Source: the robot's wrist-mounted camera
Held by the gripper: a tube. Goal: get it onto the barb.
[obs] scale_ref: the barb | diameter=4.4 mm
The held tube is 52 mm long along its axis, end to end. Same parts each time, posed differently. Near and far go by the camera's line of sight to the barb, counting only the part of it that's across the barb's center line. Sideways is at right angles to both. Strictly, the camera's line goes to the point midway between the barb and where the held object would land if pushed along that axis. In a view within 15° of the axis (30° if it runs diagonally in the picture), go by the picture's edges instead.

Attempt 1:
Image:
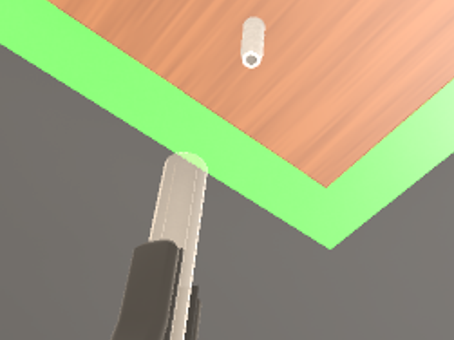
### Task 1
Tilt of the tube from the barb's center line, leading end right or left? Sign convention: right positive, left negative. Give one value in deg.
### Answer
0
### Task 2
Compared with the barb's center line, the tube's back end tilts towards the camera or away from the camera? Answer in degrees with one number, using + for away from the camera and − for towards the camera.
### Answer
0
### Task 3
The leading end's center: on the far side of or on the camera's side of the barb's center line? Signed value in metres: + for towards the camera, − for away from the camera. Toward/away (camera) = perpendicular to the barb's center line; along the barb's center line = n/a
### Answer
-0.0281
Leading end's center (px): (185,168)
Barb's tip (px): (251,59)

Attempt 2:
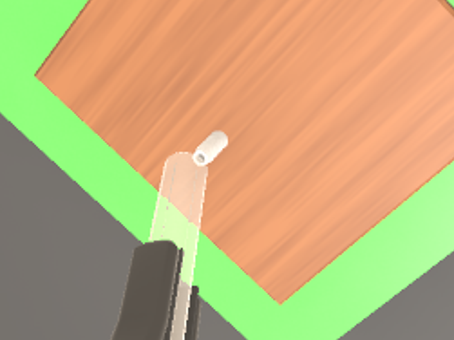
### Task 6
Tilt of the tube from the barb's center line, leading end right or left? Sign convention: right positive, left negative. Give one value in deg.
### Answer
-13
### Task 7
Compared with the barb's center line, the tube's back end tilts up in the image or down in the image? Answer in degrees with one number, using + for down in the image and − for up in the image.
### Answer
17
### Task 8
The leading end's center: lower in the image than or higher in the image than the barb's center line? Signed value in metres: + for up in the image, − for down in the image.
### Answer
-0.0002
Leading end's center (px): (185,168)
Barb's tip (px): (200,158)

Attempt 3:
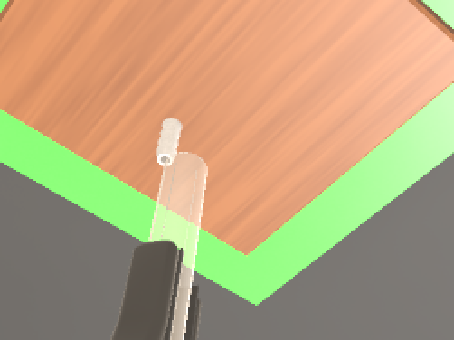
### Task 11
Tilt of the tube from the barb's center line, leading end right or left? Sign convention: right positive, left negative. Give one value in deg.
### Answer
0
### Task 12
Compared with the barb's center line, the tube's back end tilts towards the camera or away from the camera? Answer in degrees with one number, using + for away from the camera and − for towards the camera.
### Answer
0
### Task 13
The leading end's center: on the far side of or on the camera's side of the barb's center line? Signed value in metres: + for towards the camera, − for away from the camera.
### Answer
0.0023
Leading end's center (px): (185,168)
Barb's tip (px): (165,159)

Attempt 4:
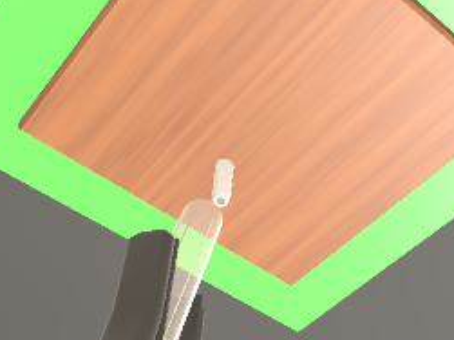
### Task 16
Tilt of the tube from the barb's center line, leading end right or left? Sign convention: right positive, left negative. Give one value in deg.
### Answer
7
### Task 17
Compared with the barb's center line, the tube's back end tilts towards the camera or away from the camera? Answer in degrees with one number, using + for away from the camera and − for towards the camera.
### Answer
-18
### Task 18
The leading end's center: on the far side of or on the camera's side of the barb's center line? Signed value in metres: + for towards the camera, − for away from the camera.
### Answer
-0.0018
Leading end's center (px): (202,217)
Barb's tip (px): (220,201)

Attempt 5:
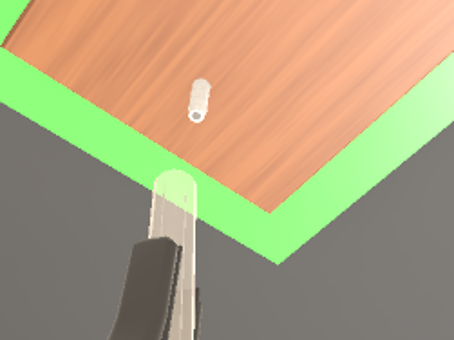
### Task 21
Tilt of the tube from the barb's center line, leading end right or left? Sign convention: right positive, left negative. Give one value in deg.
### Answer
-4
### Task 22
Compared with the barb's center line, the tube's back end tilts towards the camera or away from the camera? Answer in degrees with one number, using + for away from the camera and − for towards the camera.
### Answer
-8
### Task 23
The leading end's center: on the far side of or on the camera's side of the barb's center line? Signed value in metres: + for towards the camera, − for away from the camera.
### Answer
-0.0042
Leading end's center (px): (175,186)
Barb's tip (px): (196,116)

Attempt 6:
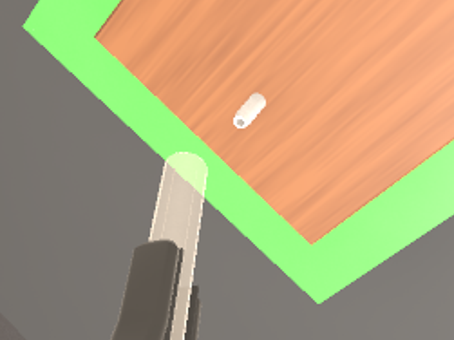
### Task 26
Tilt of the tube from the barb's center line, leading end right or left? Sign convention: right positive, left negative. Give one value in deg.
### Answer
-19
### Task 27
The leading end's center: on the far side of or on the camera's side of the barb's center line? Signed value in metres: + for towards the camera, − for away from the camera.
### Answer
0.0026
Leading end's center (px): (185,168)
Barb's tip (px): (239,122)

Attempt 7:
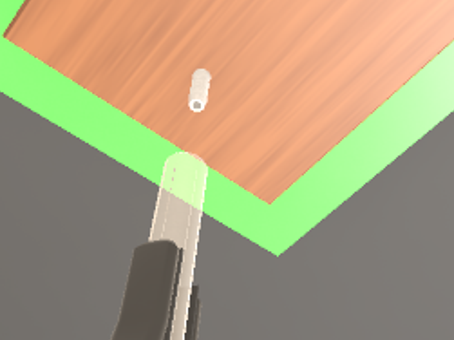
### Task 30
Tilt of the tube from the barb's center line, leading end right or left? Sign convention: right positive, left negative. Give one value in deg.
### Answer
0
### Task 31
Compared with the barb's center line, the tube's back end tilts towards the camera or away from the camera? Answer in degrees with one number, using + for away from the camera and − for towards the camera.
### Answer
0
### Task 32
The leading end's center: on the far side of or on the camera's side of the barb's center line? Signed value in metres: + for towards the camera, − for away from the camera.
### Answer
0.0000
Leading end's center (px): (185,168)
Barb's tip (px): (196,105)

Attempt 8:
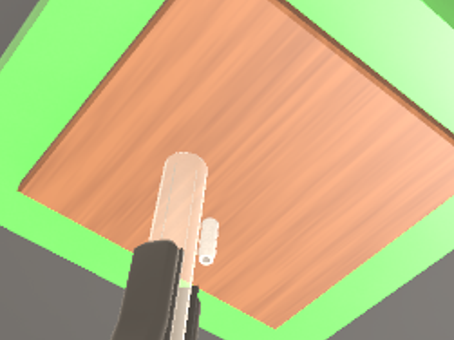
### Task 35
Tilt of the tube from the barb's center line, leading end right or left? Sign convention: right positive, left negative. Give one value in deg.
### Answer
0
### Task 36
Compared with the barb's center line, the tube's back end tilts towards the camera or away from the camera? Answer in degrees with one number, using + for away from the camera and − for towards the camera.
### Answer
0
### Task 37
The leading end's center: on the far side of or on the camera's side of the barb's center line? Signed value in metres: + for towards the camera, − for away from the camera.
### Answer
0.0294
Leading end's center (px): (185,168)
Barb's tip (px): (206,259)
